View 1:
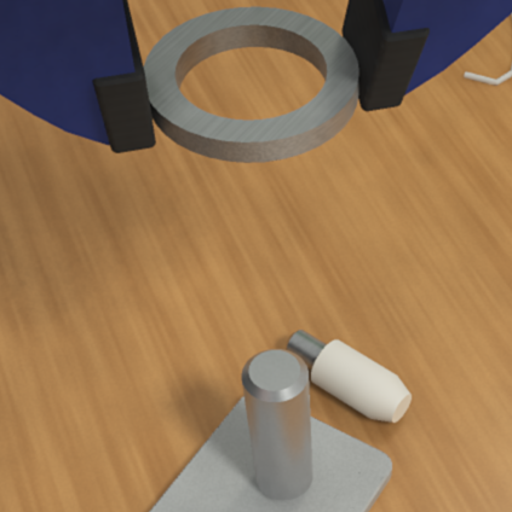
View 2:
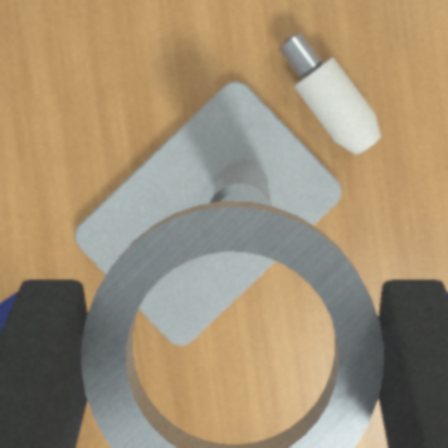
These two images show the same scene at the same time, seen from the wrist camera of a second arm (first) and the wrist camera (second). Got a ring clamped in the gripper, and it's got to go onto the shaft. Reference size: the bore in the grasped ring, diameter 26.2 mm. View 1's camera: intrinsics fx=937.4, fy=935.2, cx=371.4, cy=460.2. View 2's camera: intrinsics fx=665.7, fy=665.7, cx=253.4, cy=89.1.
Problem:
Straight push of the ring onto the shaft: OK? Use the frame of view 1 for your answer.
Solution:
Yes. It's lined up and straight, so guide it straight on.
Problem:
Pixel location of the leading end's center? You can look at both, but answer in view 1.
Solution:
(253, 92)
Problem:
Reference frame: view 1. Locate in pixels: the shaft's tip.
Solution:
(274, 370)
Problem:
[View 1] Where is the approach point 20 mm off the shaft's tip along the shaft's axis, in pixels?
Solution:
(269, 317)
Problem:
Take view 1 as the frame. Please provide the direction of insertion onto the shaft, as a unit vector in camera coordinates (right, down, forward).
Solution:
[-0.03, 0.53, 0.85]
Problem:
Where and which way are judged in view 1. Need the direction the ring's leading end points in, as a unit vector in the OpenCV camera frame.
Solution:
[-0.03, 0.53, 0.85]
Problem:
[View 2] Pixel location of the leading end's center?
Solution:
(233, 343)
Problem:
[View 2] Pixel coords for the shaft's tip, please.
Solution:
(239, 218)
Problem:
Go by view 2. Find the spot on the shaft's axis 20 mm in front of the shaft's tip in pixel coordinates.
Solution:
(237, 236)
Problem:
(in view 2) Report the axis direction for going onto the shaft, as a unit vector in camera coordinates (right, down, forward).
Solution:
[0.00, -0.01, 1.00]
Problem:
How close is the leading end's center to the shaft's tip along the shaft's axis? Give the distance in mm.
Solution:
80.3 mm
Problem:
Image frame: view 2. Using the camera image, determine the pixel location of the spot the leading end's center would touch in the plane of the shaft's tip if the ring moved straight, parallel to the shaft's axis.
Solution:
(243, 218)
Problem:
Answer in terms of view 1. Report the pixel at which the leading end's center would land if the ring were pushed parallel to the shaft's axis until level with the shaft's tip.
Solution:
(278, 369)
